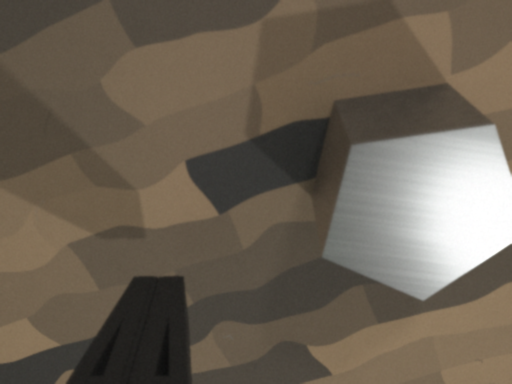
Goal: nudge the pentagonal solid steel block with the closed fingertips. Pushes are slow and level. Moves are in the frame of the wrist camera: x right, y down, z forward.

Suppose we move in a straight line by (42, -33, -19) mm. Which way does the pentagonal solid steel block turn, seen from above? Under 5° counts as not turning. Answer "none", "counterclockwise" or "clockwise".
clockwise
